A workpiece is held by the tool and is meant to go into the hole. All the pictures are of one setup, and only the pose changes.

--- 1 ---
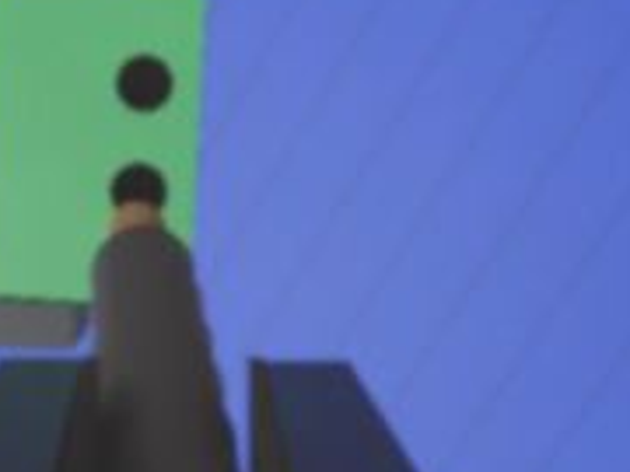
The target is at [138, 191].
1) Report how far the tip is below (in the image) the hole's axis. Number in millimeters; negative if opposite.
-1
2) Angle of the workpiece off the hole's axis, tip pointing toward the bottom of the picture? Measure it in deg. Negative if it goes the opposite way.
-4
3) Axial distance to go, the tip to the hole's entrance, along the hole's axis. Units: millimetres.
Unclear when looking along the axis: about 23 to 43 mm. A look from the side would help.

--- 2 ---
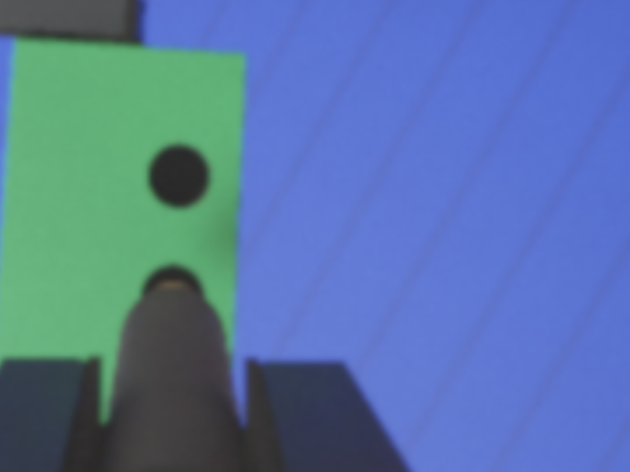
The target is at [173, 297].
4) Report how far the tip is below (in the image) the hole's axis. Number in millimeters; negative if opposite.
0
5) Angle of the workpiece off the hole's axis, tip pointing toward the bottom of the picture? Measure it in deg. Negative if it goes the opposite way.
0
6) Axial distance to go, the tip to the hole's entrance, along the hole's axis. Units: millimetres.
Unclear when looking along the axis: about 8 to 27 mm. A look from the side would help.

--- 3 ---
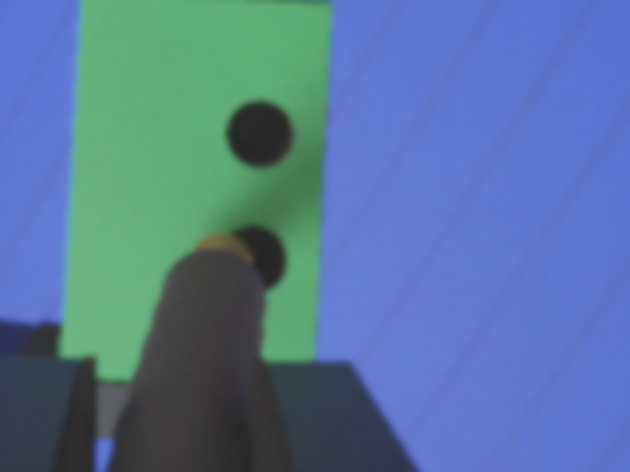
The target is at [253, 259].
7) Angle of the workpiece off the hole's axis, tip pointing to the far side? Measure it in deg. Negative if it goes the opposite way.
0
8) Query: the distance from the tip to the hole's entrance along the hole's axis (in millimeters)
2 mm

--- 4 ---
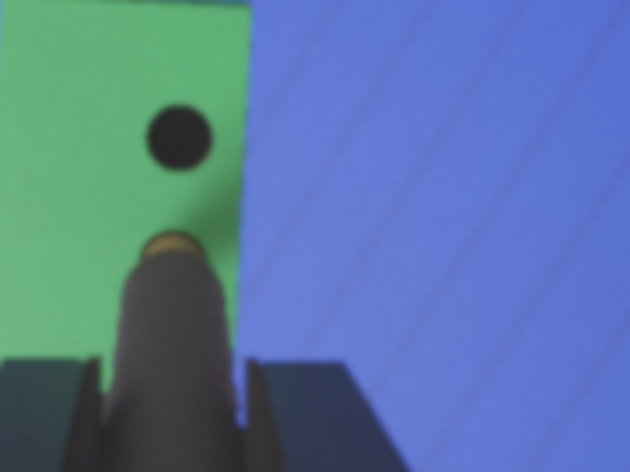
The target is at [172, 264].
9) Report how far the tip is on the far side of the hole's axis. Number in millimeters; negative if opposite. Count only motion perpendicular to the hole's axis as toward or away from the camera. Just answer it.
0
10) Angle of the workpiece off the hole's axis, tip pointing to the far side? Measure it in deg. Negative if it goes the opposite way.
0
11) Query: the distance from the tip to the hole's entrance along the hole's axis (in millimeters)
0 mm

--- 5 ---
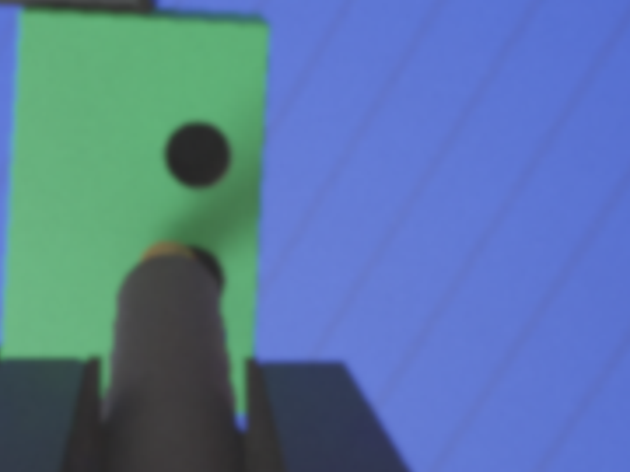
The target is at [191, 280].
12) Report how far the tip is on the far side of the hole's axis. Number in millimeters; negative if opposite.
-2
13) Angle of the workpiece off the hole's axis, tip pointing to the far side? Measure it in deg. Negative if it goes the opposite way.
0
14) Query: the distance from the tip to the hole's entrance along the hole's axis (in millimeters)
2 mm

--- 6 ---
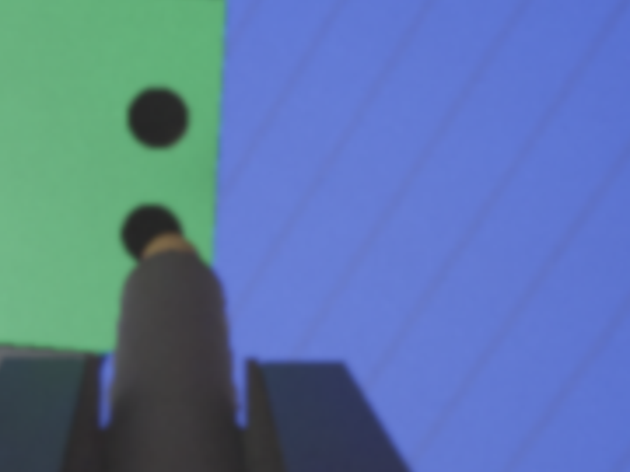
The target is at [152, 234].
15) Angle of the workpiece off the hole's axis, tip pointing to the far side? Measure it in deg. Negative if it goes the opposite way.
3
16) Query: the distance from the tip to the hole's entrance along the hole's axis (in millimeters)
11 mm

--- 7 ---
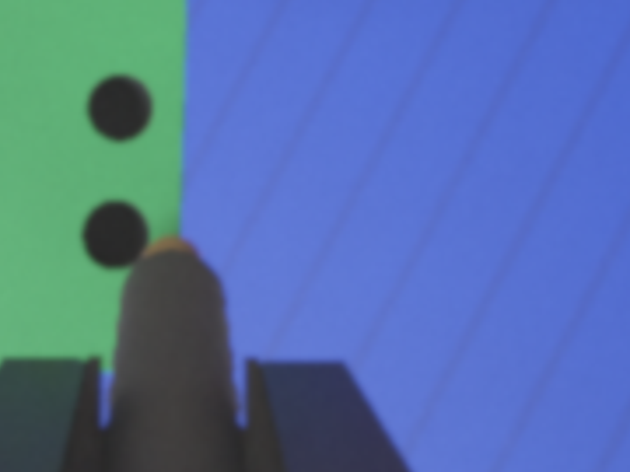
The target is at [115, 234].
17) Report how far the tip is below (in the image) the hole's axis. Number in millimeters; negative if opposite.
4
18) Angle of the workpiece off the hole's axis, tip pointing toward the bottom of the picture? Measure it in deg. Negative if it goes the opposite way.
-9
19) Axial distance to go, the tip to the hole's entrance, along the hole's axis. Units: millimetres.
Unclear when looking along the axis: about 0 to 17 mm. A look from the side would help.

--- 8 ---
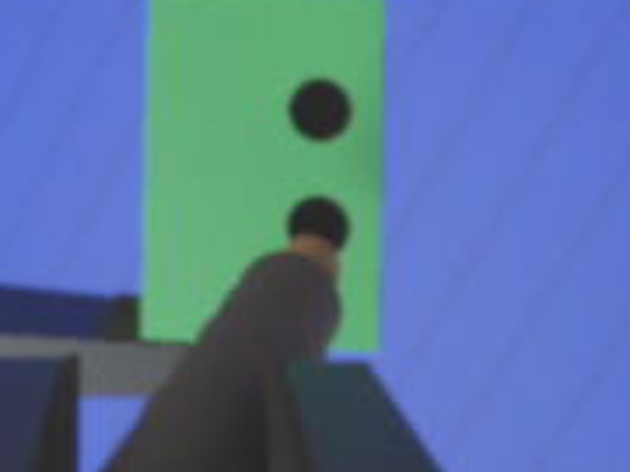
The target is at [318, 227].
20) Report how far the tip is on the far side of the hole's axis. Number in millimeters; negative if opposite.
1
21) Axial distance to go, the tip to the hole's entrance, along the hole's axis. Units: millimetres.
Unclear when looking along the axis: about 12 to 31 mm. A look from the side would help.
